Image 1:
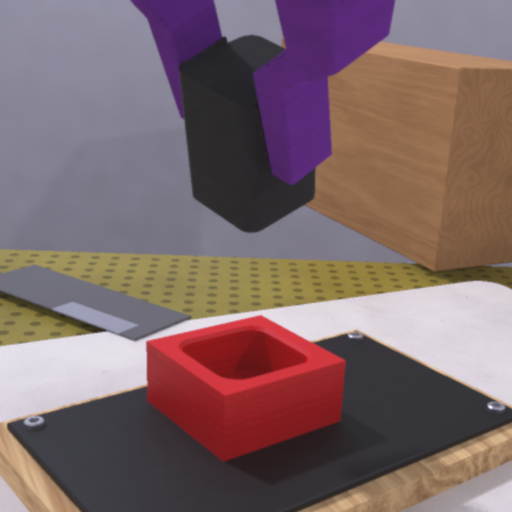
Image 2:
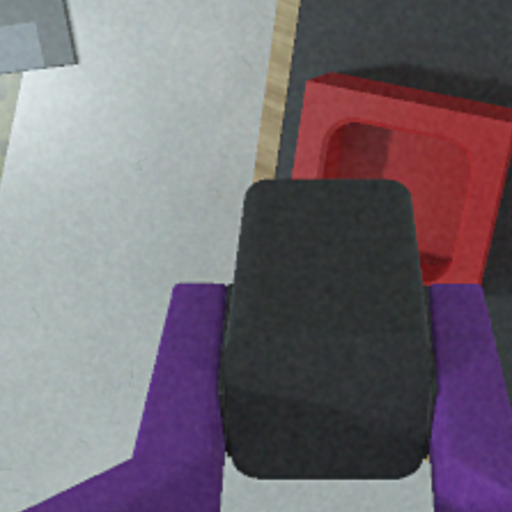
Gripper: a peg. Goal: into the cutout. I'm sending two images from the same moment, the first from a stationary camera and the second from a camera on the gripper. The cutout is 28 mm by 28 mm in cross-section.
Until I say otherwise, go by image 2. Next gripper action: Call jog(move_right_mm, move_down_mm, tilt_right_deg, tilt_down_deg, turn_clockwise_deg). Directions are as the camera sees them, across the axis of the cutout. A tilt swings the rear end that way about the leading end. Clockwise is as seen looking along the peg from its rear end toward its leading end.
jog(1.0, 2.3, -13, -19, 7)
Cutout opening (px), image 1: (245, 350)
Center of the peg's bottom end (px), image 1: (253, 194)
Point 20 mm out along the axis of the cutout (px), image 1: (247, 282)
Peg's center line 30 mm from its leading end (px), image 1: (249, 87)
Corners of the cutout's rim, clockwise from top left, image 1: (174, 343), (256, 324), (316, 357), (231, 381)
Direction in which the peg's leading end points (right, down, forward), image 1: [-0.01, 0.68, 0.73]
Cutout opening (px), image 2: (388, 205)
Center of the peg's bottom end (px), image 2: (327, 250)
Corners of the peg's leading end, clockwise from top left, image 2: (242, 178), (413, 179), (405, 315), (250, 314)
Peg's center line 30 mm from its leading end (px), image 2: (327, 383)
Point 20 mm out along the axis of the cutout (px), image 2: (366, 229)
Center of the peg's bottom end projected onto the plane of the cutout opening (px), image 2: (384, 192)
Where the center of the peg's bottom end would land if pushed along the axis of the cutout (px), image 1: (248, 347)
